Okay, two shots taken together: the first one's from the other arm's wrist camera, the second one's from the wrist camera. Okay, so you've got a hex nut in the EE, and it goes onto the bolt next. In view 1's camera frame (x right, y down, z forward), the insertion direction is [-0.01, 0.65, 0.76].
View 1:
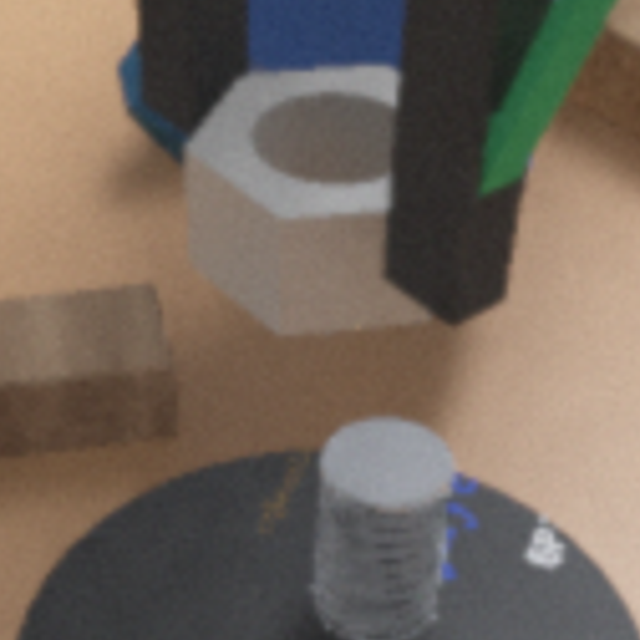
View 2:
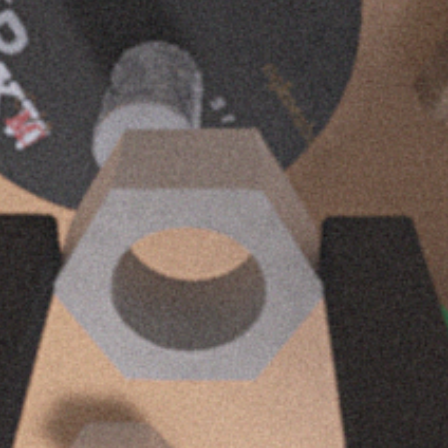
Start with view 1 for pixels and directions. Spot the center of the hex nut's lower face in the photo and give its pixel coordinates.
(330,255)
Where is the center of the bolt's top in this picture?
(388,460)
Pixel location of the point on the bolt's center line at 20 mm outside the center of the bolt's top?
(401,319)
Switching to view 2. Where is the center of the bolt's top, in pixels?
(144,149)
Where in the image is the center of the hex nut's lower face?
(191,223)
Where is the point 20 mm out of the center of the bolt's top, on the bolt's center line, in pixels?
(131,223)
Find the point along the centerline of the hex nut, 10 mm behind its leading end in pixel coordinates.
(189,273)
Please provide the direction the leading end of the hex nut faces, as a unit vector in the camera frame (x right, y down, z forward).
[-0.01, -0.43, 0.90]
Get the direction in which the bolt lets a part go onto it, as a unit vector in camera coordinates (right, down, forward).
[0.00, -0.44, 0.90]
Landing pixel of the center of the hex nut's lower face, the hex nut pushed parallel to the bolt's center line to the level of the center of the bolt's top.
(198,129)
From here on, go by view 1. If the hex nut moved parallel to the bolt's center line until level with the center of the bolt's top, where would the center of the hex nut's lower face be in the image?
(322,435)
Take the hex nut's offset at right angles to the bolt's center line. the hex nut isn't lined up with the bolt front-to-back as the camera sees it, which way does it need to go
forward, toward the camera
